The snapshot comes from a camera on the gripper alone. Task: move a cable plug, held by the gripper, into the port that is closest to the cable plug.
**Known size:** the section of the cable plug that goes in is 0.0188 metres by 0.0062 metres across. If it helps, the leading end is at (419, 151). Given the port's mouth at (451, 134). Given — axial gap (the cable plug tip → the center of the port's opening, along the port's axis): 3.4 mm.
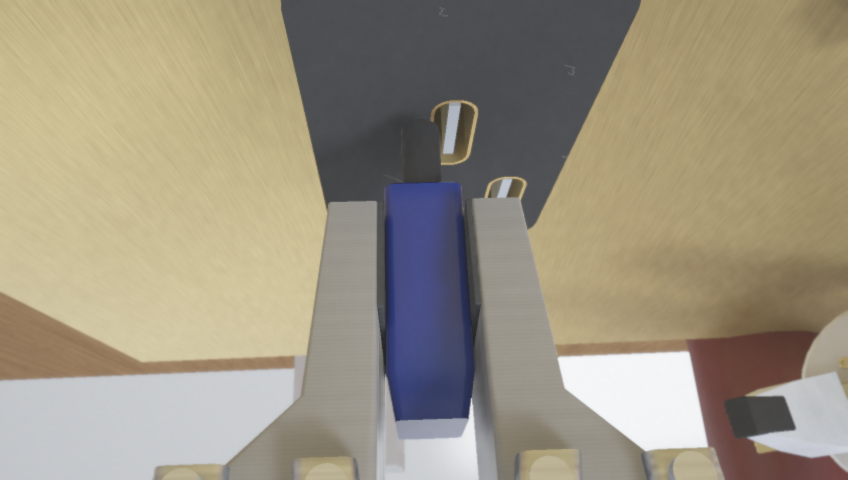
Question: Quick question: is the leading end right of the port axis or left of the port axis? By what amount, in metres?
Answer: Left, 0.0056 m
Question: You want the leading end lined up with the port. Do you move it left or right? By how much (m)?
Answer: Right, 0.0056 m
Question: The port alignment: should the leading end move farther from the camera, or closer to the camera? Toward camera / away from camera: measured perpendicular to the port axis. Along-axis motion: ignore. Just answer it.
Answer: Farther
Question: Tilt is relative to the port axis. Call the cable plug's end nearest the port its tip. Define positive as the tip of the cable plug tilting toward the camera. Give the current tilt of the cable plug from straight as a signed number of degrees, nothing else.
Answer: -2
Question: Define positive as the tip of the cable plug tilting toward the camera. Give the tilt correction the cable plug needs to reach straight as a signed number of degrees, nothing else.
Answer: 2
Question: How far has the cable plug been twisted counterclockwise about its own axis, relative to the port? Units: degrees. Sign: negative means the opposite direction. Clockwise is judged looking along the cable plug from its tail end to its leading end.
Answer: 2
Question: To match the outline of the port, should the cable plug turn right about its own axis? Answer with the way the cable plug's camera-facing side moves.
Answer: Yes
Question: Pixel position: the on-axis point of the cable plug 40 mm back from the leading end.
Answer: (429, 383)
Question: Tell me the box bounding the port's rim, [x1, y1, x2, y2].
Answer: [430, 102, 474, 162]
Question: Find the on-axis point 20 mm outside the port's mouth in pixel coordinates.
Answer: (457, 239)
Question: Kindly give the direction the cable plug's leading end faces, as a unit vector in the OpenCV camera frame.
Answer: [-0.03, -0.90, 0.43]
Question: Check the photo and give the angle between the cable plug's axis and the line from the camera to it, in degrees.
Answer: 57°
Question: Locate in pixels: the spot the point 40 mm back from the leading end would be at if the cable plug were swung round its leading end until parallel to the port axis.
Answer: (428, 385)
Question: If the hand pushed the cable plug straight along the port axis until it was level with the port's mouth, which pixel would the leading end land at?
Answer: (419, 134)
